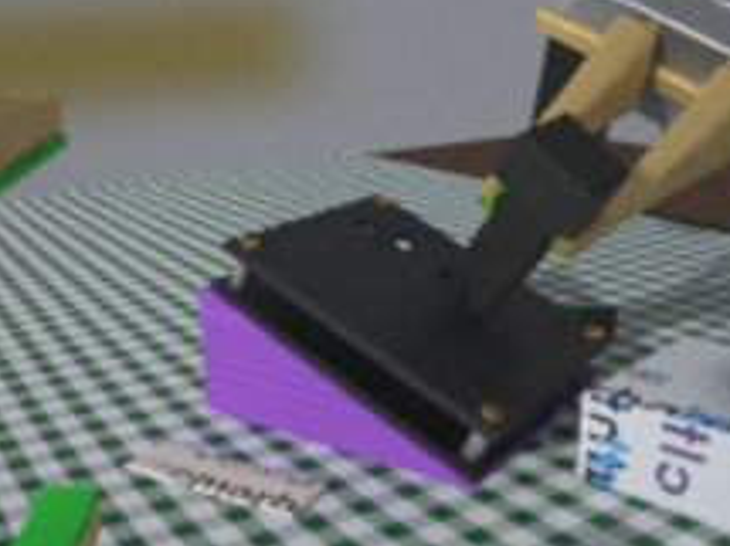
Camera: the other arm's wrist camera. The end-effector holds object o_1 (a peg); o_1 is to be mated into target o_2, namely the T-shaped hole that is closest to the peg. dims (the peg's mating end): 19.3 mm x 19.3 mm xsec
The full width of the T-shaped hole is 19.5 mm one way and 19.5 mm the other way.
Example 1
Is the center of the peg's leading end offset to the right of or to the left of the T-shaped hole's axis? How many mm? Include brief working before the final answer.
Tip at (481, 279), T-shaped hole at (467, 288)
Gap along the axis ≈ 3.7 mm
Pushed straight in, it lands at (476, 288)
Its miss has a component of 9.2 px to the right
Scale that way ≈ 3.14 px/mm
Offset = 9.2 / 3.14 = 2.9 mm
Final answer: right, 2.9 mm

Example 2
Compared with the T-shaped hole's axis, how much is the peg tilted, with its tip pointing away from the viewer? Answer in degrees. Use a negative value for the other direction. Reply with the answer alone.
14

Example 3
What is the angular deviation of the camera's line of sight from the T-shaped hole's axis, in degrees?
63°

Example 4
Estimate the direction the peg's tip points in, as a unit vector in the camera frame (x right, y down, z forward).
[-0.37, 0.66, 0.65]

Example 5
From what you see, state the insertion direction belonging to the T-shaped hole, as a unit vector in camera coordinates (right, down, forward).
[-0.28, 0.86, 0.42]

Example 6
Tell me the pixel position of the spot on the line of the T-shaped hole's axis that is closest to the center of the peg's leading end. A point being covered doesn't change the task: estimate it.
(471, 278)

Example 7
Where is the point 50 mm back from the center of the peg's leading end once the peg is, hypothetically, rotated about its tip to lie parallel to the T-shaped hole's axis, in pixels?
(540, 139)
